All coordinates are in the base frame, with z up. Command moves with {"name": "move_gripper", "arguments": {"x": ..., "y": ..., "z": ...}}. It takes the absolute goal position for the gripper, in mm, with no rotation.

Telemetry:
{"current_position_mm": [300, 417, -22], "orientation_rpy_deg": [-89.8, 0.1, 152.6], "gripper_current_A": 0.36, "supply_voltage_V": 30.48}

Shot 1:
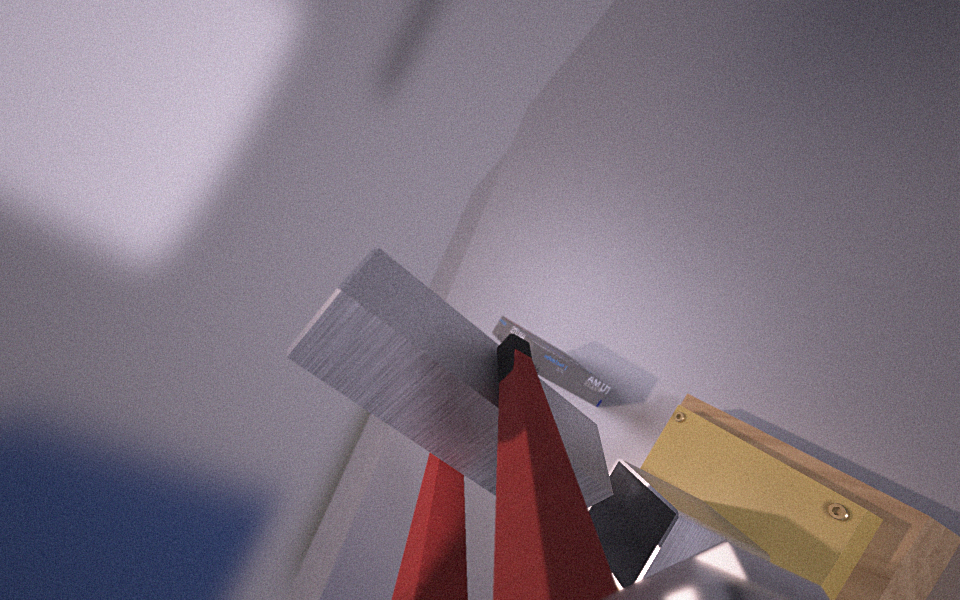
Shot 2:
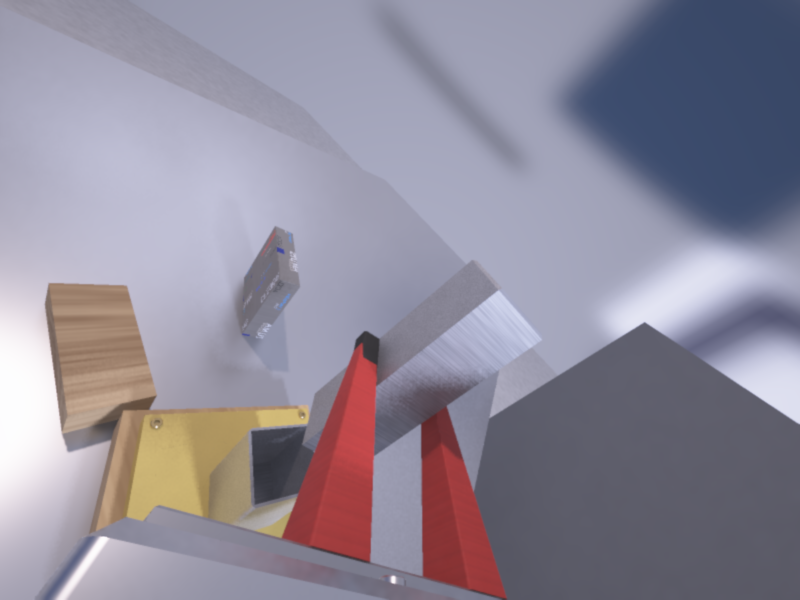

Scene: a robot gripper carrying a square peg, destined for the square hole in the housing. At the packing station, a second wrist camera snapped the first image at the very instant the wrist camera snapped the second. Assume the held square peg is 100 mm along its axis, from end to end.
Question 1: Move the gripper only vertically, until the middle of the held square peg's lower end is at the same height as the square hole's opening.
{"name": "move_gripper", "arguments": {"x": 300, "y": 417, "z": -51}}
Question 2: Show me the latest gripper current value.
0.36 A
